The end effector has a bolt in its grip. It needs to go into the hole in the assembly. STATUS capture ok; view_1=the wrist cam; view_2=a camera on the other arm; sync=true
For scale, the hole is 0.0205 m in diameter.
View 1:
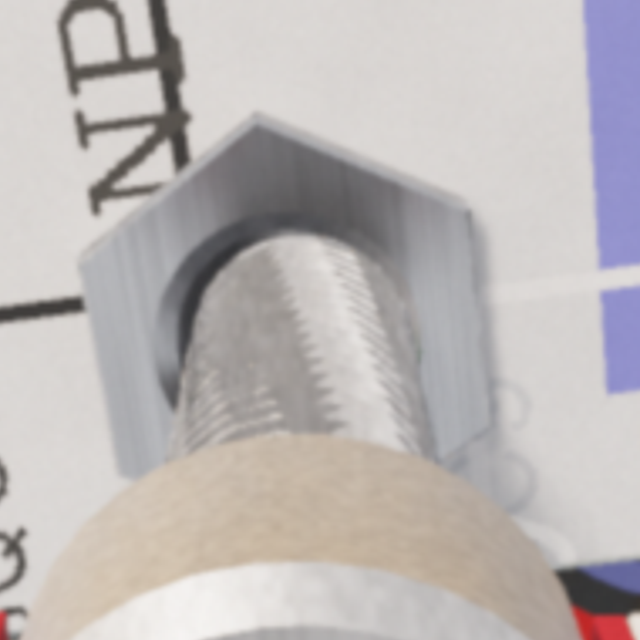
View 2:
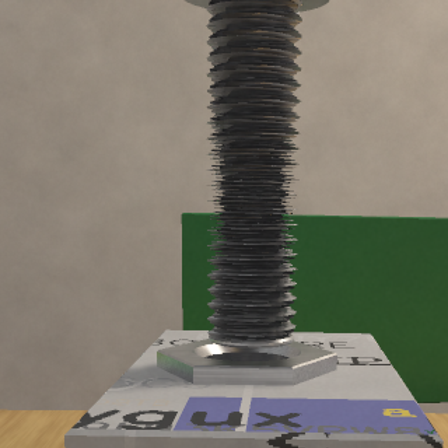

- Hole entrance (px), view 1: (287, 347)
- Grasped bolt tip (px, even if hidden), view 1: (301, 342)
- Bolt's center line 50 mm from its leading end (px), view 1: (300, 556)
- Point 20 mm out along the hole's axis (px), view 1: (284, 416)
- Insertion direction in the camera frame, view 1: [0.02, -0.45, 0.89]
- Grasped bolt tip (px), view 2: (251, 341)
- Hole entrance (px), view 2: (247, 351)
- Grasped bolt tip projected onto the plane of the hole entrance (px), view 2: (251, 352)
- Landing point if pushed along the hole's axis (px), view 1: (301, 334)

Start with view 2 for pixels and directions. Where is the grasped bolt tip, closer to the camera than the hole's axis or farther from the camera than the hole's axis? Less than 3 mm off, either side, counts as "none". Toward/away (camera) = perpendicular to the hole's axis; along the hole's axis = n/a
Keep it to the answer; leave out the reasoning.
none

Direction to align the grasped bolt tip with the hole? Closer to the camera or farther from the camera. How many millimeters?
Farther, 1 mm

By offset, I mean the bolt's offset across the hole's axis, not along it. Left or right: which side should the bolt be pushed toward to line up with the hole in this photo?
left

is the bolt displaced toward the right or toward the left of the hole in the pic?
toward the right
